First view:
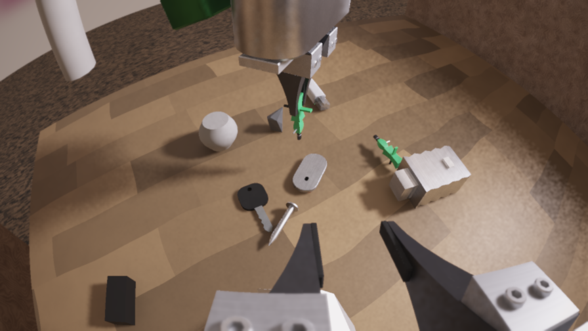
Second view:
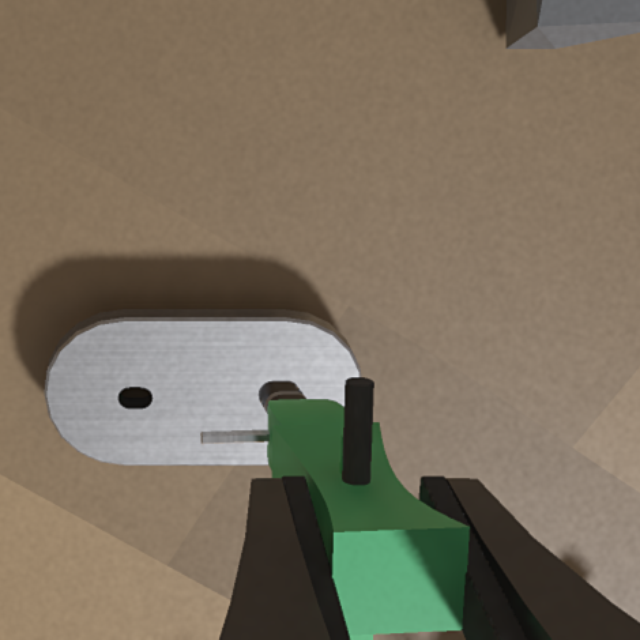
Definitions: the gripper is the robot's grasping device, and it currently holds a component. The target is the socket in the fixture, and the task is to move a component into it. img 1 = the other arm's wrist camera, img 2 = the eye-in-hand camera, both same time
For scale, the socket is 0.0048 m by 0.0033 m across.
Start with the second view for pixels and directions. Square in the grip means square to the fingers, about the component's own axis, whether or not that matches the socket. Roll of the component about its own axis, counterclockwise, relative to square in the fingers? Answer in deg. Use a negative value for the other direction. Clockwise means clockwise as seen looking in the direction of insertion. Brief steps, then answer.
Across its leading end, its midline runs from (258, 394) to (299, 392)
Square in the fingers, that would run from (258, 394) to (299, 393)
So it's rolled about 0°
Final answer: 0
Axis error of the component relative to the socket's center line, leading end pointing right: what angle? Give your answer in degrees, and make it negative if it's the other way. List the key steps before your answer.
Leading end at (278, 393)
30 mm back along its center line: (355, 513)
If it were straight, that would be at (324, 560)
The difference has a component of 35.4 px right
At about 12.52 px/mm, that's 35.4 / 12.52 = 2.8 mm
Its tail end leans asin(2.8 / 30) = 5° that way, so its leading end points left
Final answer: -5
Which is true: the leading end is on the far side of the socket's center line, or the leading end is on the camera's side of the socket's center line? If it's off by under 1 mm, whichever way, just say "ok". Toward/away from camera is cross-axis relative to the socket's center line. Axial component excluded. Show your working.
The second view: leading end at (278, 393), socket at (135, 398)
The first view: leading end at (299, 138), socket at (306, 178)
Let g be the gap along the axis, d the offset away from the second view's camera, and s the offset to the right in the second view
s ≈ 17.1 mm
In the second view it looks -0.6 mm out along the axis: 0.45 g + 0.89 d - 0.11 s = -0.6
In the first view it looks 32.5 mm out along the axis: 0.6 g - 0.16 d + 0.78 s = 32.5
Solving: g = 28.5 mm, d = -13.0 mm
Final answer: Camera's side
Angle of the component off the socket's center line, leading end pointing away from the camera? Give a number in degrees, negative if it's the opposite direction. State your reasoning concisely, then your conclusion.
Leading end at (278, 393)
30 mm back along its center line: (355, 513)
If it were straight, that would be at (324, 560)
The difference has a component of 41.0 px towards the camera
At about 10.66 px/mm, that's 41.0 / 10.66 = 3.8 mm
Its tail end leans asin(3.8 / 30) = 7° that way, so its leading end points away from the camera
Final answer: +7
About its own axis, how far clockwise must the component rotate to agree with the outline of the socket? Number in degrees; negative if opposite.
0
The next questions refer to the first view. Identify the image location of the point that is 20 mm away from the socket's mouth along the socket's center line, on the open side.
(308, 163)
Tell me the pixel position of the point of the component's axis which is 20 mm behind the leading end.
(297, 118)
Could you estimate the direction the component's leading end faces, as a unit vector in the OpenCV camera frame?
[0.07, 0.73, 0.68]
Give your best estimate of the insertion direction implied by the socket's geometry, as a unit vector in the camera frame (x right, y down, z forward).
[-0.02, 0.64, 0.77]
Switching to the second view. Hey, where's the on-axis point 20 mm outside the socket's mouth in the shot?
(134, 474)
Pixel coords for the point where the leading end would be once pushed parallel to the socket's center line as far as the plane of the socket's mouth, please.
(252, 297)
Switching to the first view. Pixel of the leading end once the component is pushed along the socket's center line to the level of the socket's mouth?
(298, 160)
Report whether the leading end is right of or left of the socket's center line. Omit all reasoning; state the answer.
Left
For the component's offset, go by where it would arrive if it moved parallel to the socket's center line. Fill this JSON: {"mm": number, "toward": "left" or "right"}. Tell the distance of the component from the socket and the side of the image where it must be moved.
{"mm": 8.5, "toward": "right"}
